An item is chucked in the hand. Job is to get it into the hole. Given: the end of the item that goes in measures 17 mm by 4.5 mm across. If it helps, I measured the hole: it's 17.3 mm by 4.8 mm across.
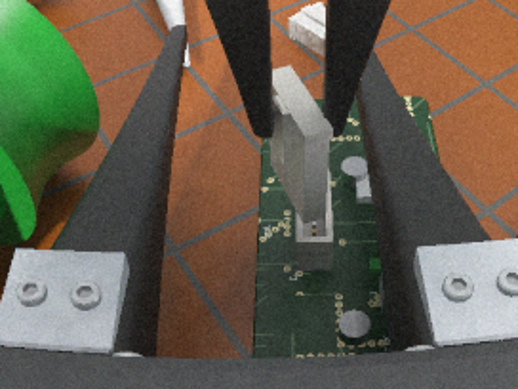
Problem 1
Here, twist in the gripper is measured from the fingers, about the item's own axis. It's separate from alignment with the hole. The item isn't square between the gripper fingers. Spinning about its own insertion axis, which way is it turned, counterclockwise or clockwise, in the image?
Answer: counterclockwise
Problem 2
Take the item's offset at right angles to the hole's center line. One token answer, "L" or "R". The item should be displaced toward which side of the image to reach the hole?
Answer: R
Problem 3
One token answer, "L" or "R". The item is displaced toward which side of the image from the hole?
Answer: L
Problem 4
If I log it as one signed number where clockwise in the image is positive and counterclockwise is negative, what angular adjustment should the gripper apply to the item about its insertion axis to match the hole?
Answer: 22°
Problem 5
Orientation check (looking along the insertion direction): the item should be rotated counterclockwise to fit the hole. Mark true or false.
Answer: False
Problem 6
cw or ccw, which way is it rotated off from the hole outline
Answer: ccw
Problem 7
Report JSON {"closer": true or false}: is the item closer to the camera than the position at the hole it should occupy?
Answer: {"closer": true}
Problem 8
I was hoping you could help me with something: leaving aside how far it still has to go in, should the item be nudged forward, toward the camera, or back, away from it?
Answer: back
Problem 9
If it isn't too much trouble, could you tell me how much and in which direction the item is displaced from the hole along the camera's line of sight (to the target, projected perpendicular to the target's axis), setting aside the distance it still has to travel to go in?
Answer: 5 mm toward the camera
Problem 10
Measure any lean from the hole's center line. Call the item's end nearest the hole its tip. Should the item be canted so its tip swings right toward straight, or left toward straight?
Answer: Right
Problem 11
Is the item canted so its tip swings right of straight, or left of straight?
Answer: Left
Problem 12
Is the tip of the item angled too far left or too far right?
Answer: Too far left
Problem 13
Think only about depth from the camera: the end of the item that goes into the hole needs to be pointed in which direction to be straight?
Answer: Away from the camera
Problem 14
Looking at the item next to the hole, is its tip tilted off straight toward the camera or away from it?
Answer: Its tip is tilted off toward the camera.
